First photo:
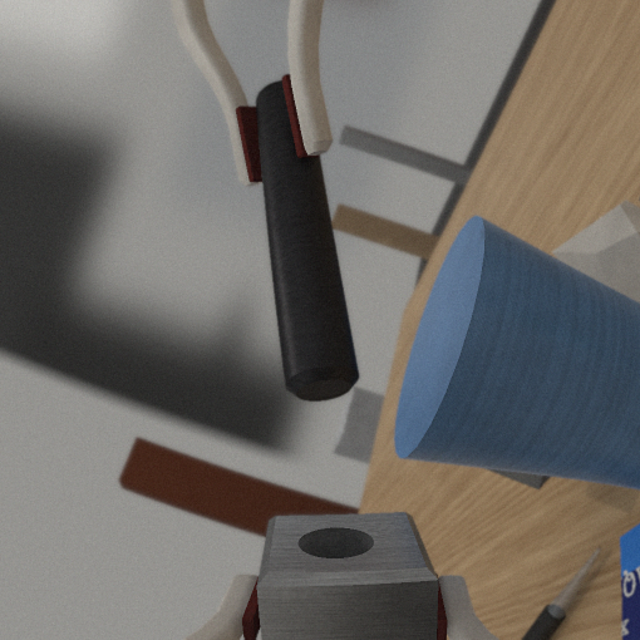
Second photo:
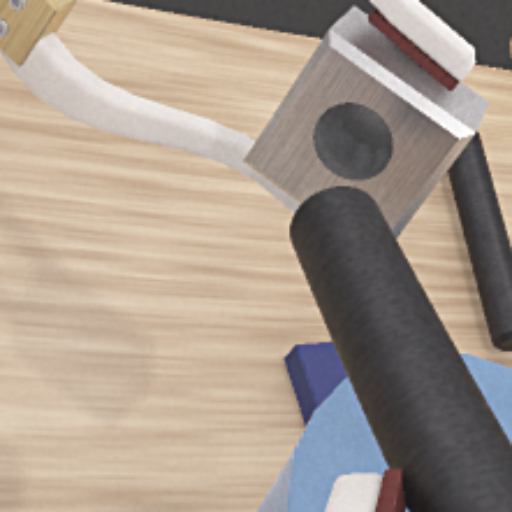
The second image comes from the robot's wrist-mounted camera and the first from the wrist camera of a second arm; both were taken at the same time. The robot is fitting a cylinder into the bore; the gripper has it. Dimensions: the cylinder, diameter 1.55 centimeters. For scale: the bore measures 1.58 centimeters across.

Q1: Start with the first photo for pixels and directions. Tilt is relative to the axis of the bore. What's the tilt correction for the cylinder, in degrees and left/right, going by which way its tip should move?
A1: 7.5° left

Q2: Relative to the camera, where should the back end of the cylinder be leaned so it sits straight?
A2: Toward the camera

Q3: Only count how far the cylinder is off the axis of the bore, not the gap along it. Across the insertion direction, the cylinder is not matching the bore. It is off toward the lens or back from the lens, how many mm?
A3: Back from the lens, 4.8 mm.

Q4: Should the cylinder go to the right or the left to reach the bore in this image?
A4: The right

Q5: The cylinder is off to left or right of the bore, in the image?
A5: Left

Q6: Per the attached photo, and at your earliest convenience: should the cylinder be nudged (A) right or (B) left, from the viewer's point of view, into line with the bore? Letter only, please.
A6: A
